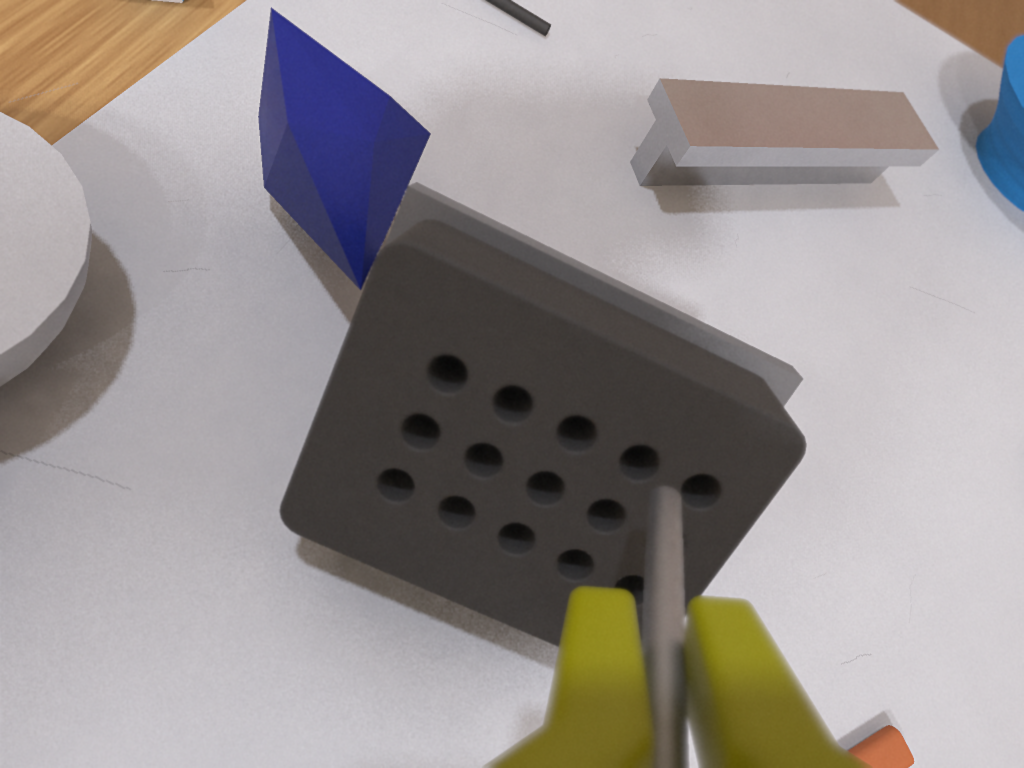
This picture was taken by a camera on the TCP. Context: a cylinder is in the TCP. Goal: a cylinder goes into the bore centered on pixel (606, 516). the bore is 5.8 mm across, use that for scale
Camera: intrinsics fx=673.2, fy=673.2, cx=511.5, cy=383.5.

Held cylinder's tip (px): (664, 499)
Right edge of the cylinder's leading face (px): (681, 498)
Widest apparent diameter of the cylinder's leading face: 33 px
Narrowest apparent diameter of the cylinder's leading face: 26 px
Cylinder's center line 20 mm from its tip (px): (663, 613)
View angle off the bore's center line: 33 degrees
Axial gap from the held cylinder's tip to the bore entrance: 7.7 mm
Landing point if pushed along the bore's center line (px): (657, 470)
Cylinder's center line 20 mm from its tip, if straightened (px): (688, 600)
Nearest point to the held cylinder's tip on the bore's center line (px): (608, 547)
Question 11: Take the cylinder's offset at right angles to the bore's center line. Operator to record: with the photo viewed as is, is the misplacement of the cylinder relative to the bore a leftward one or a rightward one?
Rightward
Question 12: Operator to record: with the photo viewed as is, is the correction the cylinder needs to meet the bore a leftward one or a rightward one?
Leftward
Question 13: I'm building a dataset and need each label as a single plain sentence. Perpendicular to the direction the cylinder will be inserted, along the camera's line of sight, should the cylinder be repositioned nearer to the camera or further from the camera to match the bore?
It should be repositioned further from the camera.
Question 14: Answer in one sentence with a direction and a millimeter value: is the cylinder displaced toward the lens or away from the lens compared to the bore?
It is displaced 6.6 mm toward the lens.
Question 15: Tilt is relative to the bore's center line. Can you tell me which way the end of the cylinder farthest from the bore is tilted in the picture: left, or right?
Left
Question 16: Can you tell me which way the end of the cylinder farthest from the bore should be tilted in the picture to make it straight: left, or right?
Right
